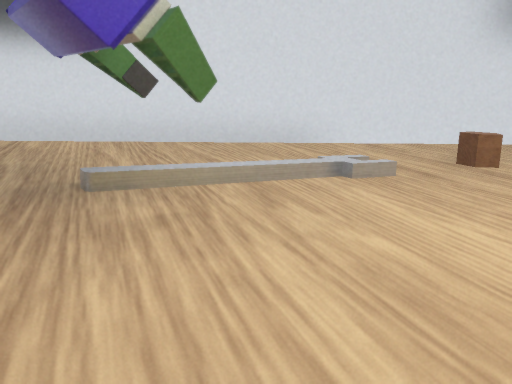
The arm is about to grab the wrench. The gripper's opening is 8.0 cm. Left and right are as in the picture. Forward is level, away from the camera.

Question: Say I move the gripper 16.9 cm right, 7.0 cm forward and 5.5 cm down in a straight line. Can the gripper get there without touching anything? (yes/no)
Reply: no
